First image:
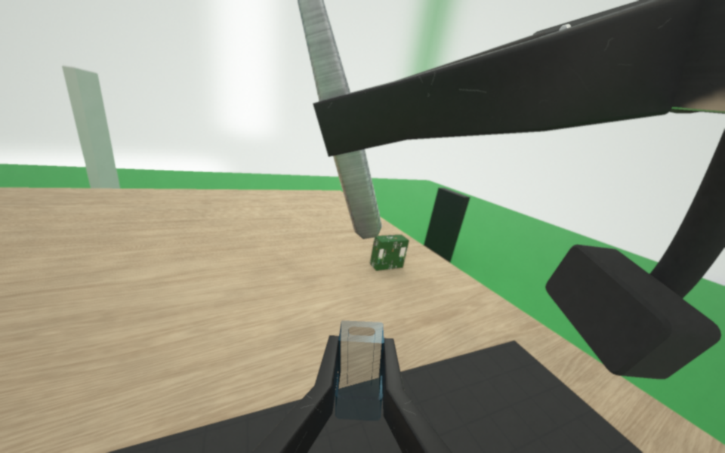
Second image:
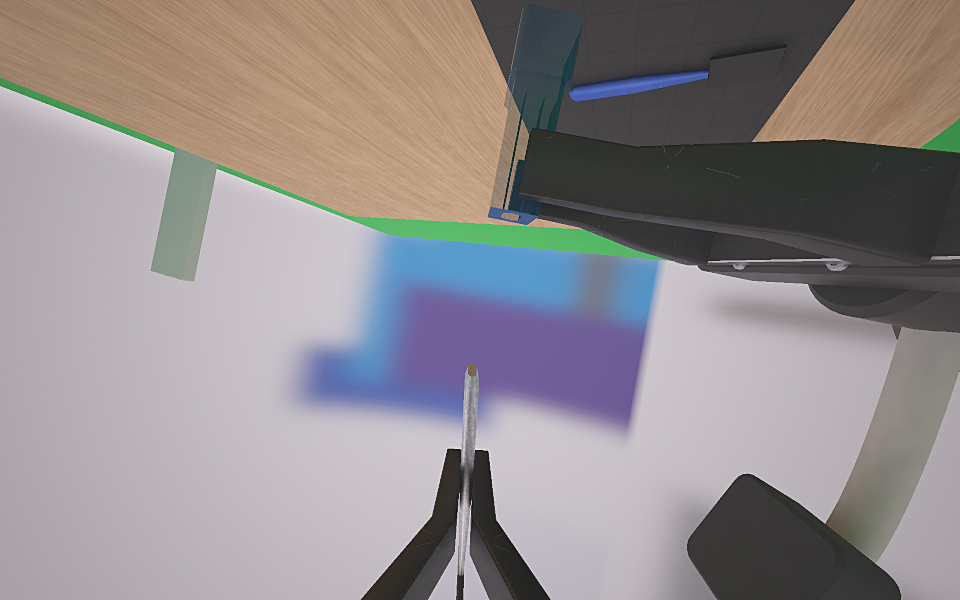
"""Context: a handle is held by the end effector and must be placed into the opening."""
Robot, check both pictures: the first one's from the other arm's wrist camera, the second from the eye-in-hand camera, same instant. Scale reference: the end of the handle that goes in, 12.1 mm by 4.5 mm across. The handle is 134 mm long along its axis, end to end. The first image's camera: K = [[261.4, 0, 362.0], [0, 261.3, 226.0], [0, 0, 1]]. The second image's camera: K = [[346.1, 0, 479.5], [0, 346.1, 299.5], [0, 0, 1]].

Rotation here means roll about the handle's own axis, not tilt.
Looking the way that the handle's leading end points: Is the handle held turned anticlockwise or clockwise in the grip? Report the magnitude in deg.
1.7° clockwise

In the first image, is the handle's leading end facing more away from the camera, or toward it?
Away
